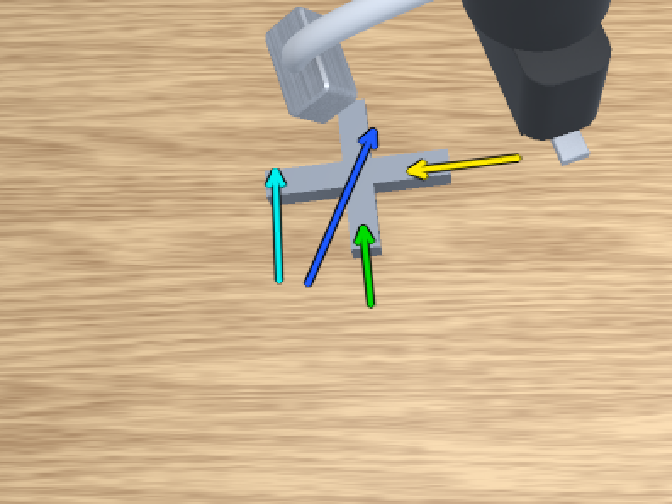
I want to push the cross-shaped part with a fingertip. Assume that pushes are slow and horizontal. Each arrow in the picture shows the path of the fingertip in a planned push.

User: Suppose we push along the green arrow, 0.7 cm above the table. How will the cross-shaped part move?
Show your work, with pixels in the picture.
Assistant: The push goes from [370, 304] to [363, 228].
In the picture, it goes mostly up.
The center of mass is at [359, 177].
The push's line passes through the center of mass.
Pushing up, through the center of mass, slides it with almost no turn.
Answer: It slides along with almost no turn.
